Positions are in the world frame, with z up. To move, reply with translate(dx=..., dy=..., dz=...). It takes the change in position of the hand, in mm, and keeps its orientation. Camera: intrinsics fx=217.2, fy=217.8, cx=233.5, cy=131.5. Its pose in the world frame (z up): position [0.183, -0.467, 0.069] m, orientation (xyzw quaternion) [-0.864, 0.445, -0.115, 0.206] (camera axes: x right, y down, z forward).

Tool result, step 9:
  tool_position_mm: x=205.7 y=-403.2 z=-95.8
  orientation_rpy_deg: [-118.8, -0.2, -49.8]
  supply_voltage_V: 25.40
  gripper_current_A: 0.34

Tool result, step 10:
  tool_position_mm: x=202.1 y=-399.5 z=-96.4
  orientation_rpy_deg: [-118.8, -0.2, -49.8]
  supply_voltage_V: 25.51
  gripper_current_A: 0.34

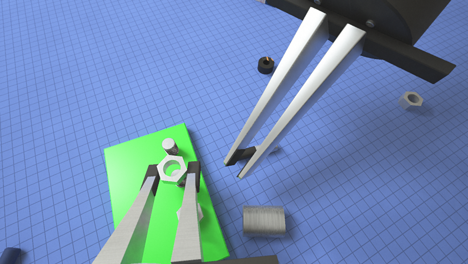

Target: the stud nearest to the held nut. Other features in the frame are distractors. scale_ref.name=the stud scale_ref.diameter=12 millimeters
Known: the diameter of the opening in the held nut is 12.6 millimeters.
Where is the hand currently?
x=202.1 y=-399.5 z=-96.4

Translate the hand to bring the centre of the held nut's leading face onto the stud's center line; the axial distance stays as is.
translate(dx=0.6, dy=1.4, dz=0.0)

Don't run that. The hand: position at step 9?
x=205.7 y=-403.2 z=-95.8
